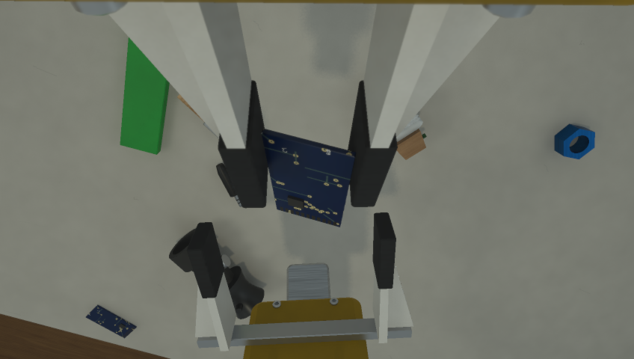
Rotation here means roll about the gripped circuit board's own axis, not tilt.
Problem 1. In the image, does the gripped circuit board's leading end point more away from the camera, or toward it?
away
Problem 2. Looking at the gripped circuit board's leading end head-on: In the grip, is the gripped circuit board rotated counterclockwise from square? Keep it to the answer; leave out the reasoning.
yes
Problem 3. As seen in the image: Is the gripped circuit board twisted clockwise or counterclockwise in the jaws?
clockwise
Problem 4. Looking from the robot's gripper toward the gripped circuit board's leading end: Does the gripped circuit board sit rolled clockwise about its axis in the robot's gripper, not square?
yes
